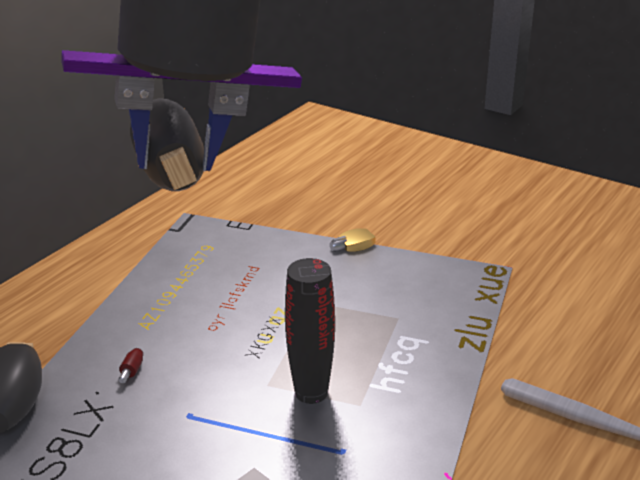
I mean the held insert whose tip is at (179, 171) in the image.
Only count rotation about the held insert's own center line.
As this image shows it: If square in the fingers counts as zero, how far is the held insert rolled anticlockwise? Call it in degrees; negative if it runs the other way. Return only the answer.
27
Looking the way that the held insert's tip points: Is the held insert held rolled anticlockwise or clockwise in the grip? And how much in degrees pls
27 degrees clockwise
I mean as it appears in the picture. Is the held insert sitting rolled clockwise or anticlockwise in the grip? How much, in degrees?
27 degrees anticlockwise
